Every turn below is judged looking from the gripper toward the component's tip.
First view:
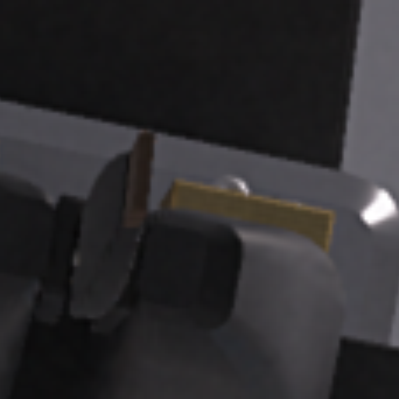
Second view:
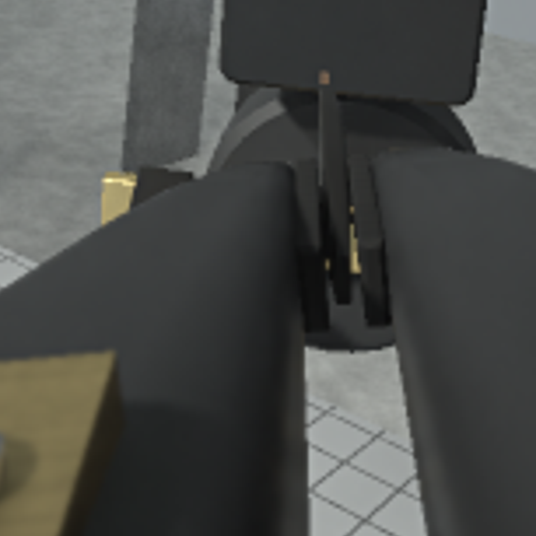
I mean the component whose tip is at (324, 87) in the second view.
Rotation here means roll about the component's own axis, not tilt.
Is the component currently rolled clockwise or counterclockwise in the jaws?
Clockwise

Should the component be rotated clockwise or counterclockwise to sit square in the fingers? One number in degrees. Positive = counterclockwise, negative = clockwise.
4.7
